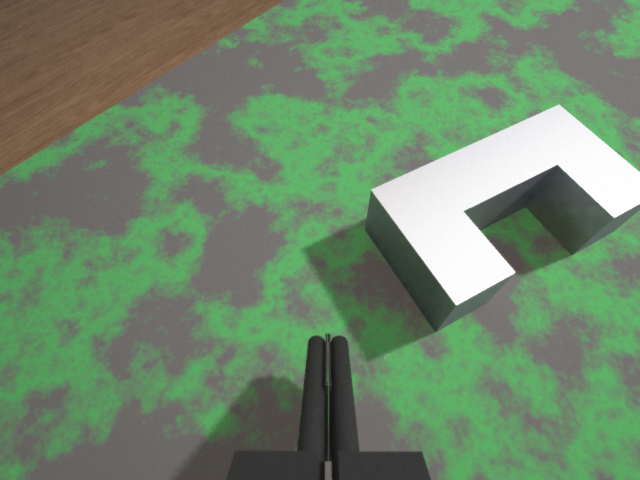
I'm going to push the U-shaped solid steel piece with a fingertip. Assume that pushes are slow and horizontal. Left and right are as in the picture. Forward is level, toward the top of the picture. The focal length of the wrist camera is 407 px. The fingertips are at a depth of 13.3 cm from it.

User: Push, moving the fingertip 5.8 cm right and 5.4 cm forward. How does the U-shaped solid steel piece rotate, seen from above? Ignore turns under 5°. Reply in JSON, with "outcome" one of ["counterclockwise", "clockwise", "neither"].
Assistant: {"outcome": "neither"}

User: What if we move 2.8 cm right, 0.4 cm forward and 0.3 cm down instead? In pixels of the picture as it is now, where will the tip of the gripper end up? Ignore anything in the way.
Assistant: [409, 355]

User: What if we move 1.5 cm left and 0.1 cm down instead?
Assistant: [283, 366]

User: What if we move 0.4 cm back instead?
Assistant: [328, 377]
